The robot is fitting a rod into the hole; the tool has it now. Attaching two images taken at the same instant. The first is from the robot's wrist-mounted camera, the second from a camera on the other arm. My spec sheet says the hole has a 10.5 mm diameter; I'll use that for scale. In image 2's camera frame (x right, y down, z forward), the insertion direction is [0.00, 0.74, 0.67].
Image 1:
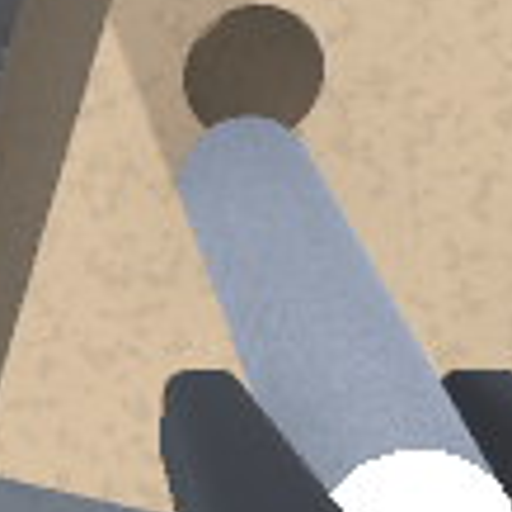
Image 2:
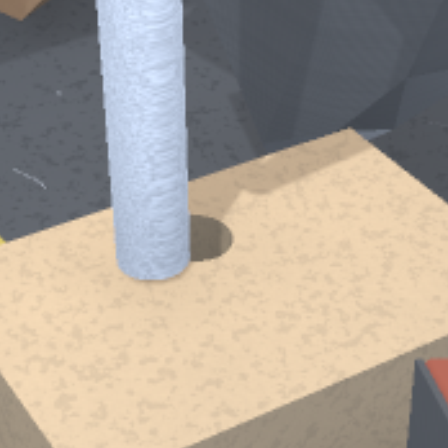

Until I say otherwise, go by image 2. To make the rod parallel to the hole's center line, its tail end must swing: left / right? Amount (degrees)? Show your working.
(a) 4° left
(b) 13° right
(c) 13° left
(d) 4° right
Tip at (153, 258)
30 mm back along its center line: (142, 54)
If it were straight, that would be at (157, 61)
The difference has a component of 15.6 px left
At about 8.3 px/mm, that's 15.6 / 8.3 = 1.9 mm
Its tail end leans asin(1.9 / 30) = 4° that way, so its tip points right
Answer: d
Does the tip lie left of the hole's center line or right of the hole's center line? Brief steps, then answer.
Tip at (153, 258), hole at (195, 237)
Gap along the axis ≈ 0.6 mm
Pushed straight in, it lands at (153, 261)
Its miss has a component of 41.5 px left
Scale that way ≈ 7.22 px/mm
Offset = 41.5 / 7.22 = 5.7 mm
Answer: left
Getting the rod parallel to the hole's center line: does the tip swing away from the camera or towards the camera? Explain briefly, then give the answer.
If it were straight, the rod would be seen about 51° from end-on
It's seen about 55° from end-on
Its tail end leans 55 - 51 = 4° away from the camera, so its tip points towards the camera
Answer: away
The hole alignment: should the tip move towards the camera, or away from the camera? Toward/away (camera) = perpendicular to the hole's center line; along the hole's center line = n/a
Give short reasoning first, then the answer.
Image 2: tip at (153, 258), hole at (195, 237)
Image 1: tip at (245, 181), hole at (253, 74)
Let g be the gap along the axis, d the offset away from image 2's camera, and s the offset to the right in image 2
s ≈ -5.7 mm
In image 2 it looks -3.1 mm out along the axis: 0.79 g + 0.61 d + 0.01 s = -3.1
In image 1 it looks 5.5 mm out along the axis: 0.3 g - 0.95 d + 0.03 s = 5.5
Solving: g = 0.6 mm, d = -5.8 mm
Answer: away
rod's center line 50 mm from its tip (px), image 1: (346, 399)
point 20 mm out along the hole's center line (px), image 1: (315, 137)
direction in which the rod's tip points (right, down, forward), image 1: [0.12, -0.32, 0.94]
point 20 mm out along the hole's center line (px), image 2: (201, 113)
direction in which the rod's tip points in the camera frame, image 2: [0.05, 0.78, 0.62]
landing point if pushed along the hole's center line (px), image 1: (244, 179)
